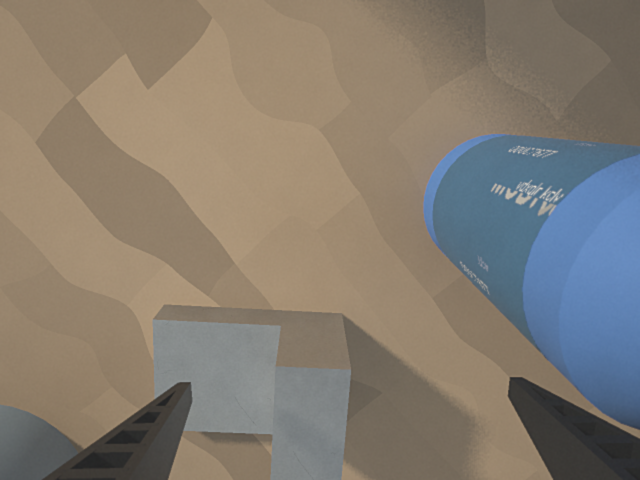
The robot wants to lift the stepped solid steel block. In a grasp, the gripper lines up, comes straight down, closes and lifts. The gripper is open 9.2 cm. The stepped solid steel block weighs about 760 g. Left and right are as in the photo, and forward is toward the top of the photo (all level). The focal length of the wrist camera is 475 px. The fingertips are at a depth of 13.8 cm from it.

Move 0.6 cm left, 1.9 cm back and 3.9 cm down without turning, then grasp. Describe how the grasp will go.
It's held firmly, and lifts cleanly.
